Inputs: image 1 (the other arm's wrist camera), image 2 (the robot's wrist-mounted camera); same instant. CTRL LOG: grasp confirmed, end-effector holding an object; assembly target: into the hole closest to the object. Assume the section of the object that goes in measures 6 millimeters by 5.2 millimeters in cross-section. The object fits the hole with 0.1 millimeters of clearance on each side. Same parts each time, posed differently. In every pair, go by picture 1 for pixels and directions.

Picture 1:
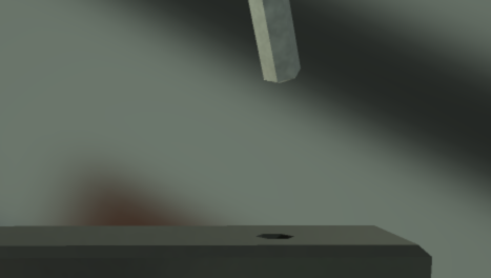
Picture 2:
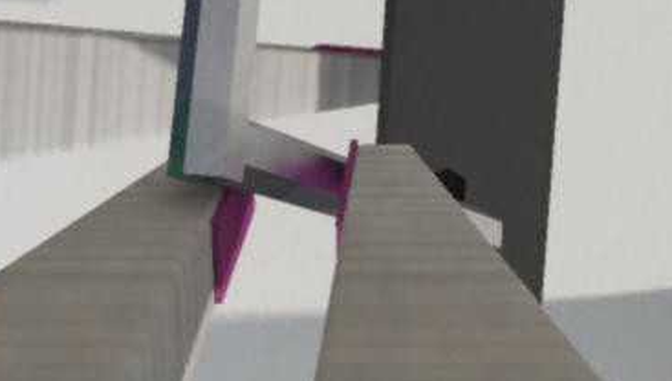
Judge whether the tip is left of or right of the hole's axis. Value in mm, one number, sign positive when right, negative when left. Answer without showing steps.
+1
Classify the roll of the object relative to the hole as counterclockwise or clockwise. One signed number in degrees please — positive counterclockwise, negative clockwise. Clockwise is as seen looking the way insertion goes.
+4
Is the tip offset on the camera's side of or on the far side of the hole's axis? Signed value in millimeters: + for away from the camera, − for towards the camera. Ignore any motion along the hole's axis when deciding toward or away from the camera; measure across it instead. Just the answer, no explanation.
+4
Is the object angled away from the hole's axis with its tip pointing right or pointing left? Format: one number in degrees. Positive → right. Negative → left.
+11
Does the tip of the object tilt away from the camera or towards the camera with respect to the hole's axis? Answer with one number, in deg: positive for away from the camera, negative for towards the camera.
+27

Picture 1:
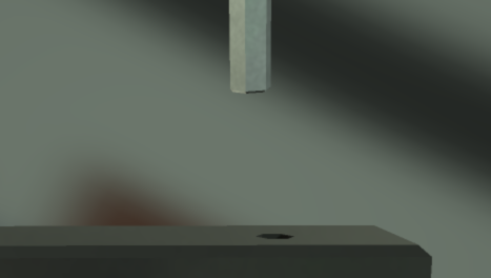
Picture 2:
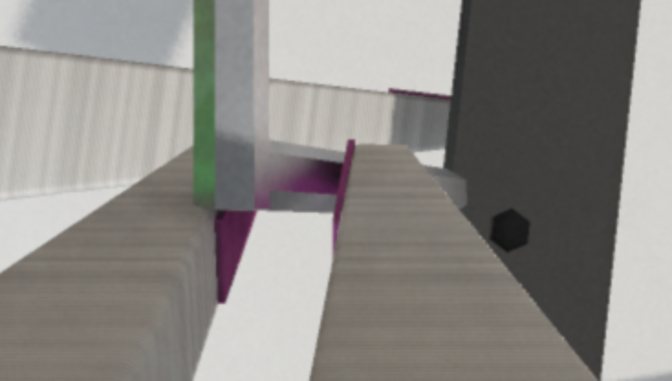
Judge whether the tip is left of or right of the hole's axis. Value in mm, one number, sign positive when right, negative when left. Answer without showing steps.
-4
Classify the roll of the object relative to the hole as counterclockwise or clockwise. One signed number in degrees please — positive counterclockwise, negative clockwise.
+8
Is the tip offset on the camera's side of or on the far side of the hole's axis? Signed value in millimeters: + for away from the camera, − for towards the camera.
-8
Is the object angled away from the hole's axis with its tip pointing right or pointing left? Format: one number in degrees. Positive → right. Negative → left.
+1
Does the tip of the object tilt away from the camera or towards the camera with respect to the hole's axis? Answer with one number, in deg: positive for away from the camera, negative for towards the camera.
+11
